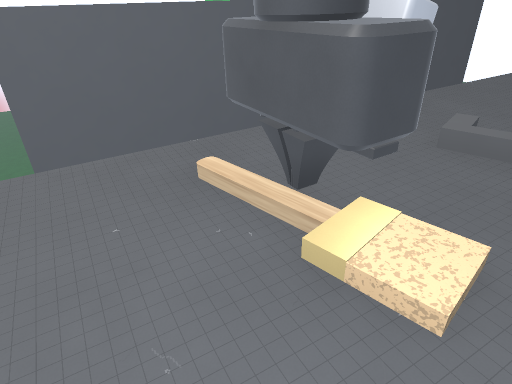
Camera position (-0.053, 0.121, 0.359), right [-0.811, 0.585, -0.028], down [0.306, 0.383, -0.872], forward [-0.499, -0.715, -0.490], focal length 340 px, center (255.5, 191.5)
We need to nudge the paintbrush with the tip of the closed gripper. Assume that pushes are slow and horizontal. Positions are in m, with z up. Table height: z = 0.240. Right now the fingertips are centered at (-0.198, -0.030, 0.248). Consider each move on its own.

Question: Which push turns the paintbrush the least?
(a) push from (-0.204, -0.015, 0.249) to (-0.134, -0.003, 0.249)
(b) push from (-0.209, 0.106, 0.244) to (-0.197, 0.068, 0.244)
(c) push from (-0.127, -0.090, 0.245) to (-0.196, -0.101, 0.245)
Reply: (b)
